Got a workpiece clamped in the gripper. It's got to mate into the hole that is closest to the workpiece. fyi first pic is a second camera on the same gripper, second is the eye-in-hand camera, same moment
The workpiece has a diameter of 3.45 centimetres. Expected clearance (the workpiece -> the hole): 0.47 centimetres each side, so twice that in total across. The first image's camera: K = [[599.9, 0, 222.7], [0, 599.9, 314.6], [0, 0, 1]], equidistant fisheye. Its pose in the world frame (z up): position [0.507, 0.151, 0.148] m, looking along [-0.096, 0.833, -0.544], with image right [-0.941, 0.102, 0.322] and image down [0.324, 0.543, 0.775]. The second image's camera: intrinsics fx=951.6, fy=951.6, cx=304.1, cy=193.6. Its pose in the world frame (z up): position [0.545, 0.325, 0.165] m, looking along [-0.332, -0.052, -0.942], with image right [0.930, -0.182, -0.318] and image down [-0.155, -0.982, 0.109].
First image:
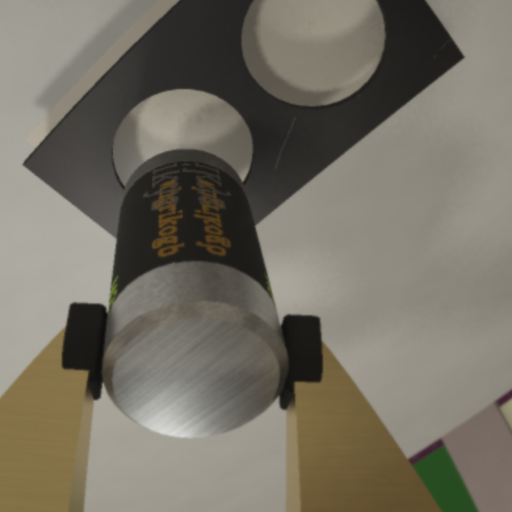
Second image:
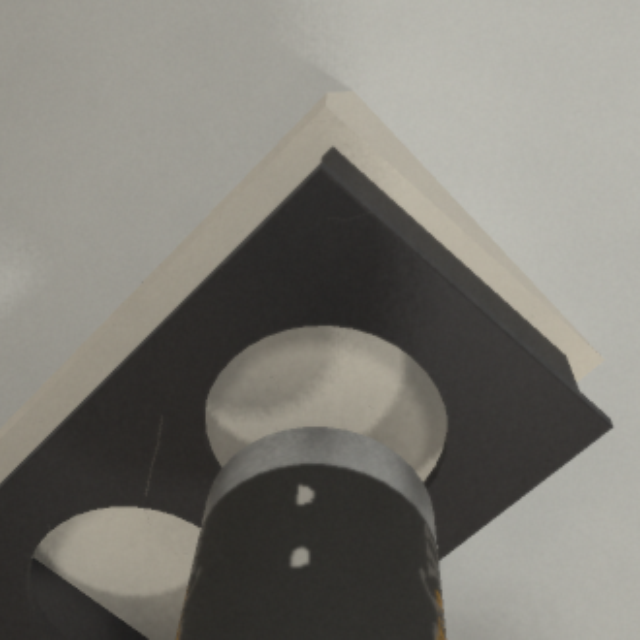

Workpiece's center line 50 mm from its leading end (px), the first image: [191, 316]
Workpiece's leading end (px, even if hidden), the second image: [319, 512]
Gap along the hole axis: 25 mm
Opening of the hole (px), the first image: [183, 156]
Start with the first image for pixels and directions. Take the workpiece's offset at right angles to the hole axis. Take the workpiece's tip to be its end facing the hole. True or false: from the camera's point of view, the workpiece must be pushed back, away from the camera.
False
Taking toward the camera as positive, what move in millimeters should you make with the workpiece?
3 mm
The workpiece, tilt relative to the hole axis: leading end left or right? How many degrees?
0°
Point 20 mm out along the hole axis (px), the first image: [184, 185]
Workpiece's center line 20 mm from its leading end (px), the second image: [313, 614]
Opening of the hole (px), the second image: [324, 433]
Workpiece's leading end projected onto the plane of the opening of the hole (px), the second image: [325, 418]
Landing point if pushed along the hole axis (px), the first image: [182, 166]
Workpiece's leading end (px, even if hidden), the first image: [184, 203]
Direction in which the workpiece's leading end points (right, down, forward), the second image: [0.06, -0.37, 0.93]
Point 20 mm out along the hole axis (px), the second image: [320, 509]
